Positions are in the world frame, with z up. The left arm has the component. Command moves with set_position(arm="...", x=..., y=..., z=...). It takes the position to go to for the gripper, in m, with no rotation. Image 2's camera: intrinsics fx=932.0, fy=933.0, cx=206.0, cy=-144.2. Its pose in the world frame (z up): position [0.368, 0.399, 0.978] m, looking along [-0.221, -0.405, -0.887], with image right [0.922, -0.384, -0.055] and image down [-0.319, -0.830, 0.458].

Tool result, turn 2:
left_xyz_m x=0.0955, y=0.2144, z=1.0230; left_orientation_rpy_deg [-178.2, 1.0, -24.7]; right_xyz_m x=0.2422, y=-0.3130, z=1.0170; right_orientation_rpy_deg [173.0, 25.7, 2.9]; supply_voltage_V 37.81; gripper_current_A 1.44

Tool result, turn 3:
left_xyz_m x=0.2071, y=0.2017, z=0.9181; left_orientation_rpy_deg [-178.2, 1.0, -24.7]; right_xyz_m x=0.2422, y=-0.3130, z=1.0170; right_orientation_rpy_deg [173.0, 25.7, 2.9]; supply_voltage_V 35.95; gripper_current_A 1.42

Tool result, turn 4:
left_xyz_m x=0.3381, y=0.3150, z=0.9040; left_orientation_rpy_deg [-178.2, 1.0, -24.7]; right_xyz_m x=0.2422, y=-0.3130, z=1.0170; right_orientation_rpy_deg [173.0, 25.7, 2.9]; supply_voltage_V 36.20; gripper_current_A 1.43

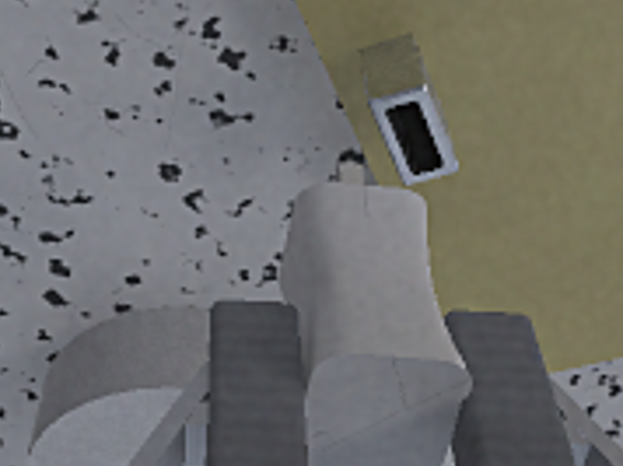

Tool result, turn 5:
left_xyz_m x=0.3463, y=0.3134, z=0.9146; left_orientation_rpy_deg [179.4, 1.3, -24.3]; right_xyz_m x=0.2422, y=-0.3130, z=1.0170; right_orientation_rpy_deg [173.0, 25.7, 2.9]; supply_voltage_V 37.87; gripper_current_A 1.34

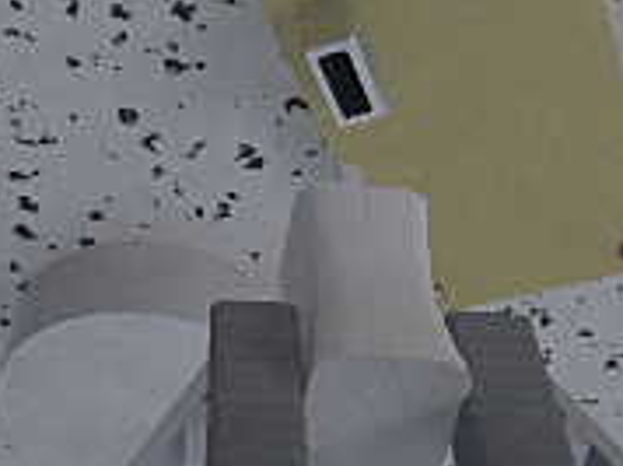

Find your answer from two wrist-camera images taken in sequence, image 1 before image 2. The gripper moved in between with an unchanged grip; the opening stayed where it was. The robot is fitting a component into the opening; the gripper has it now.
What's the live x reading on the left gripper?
0.3463

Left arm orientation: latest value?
[179.4, 1.3, -24.3]

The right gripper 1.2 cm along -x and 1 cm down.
set_position(arm="right", x=0.2302, y=-0.3130, z=1.0070)

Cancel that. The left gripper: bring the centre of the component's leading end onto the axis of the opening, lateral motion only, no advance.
set_position(arm="left", x=0.3482, y=0.3134, z=0.9146)
